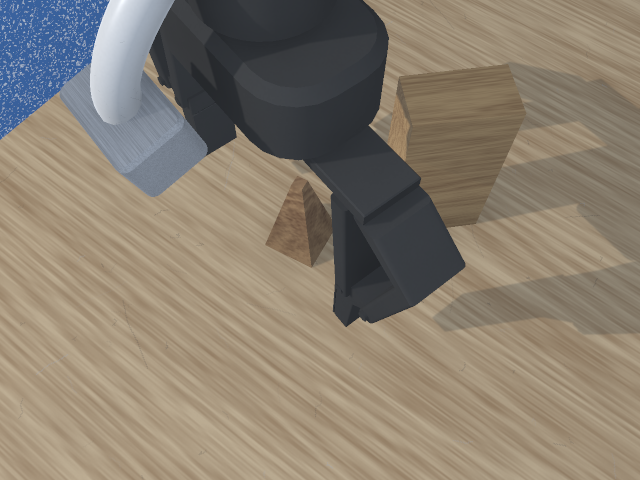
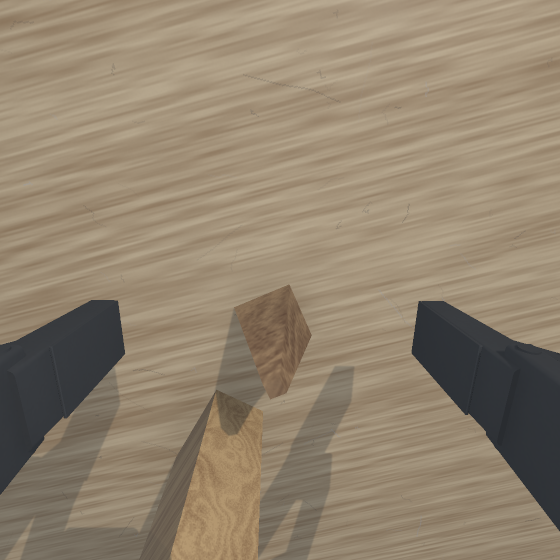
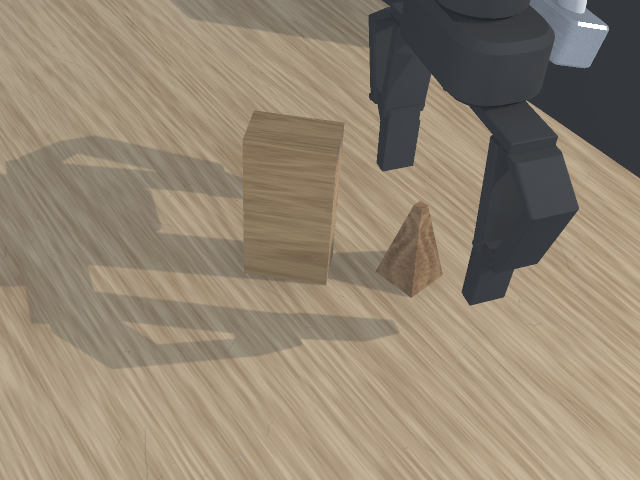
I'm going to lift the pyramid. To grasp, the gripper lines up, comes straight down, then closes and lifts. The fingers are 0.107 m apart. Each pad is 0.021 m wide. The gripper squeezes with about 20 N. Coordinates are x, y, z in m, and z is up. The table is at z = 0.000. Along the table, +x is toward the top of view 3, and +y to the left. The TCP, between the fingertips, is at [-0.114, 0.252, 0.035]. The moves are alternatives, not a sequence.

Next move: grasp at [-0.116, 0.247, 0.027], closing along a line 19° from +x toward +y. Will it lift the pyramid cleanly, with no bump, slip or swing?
No

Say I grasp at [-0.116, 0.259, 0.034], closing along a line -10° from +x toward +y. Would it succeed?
Yes

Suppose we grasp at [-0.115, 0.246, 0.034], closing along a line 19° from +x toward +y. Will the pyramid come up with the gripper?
No.

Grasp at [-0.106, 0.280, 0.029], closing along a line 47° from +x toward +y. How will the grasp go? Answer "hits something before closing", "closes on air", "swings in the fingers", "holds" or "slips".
holds
